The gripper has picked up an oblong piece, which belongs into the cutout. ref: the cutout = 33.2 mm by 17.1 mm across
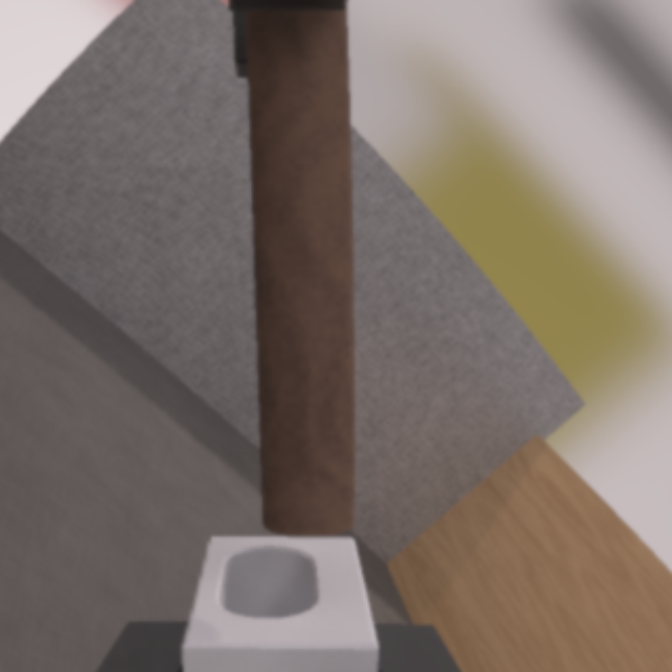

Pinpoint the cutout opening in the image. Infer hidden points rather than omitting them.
(268, 578)
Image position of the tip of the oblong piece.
(305, 507)
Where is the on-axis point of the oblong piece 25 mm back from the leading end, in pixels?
(303, 364)
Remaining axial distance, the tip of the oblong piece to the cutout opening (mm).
14.9 mm
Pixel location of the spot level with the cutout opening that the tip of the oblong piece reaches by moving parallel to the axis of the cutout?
(303, 586)
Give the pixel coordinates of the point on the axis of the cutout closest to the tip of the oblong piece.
(268, 501)
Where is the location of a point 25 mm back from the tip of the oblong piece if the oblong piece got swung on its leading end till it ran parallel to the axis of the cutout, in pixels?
(308, 364)
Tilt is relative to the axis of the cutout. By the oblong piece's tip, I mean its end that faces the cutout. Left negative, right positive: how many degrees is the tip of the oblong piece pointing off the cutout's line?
2°
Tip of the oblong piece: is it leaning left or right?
Right.
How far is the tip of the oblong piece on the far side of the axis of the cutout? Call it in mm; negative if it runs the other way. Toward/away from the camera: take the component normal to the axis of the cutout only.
-3.5
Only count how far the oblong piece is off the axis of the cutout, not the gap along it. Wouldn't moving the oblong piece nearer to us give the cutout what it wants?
No
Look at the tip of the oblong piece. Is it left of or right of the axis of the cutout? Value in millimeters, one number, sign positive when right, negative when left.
6.5
